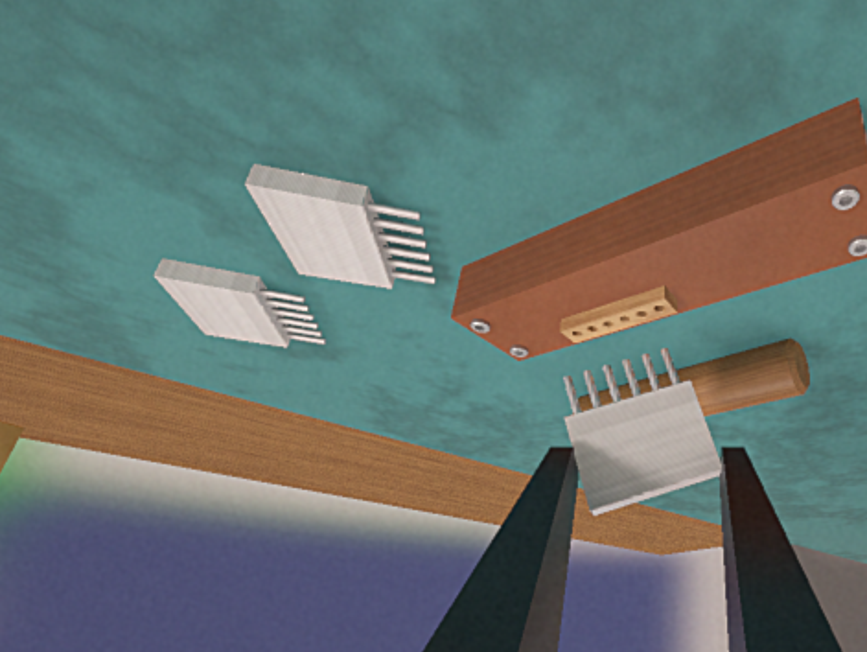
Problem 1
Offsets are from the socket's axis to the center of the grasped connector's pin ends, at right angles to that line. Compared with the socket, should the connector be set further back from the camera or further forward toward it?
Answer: Further forward

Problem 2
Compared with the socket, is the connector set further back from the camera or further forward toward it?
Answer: Further back

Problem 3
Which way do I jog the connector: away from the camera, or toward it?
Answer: toward

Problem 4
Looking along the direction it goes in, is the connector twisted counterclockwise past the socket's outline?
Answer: No.

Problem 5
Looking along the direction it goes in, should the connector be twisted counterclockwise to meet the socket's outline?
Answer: Yes.

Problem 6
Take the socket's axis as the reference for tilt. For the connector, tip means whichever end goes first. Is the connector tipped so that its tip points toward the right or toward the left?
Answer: Its tip points toward the left.

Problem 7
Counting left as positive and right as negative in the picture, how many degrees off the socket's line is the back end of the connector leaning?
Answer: -19°

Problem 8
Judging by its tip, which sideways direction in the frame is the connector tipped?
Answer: Left
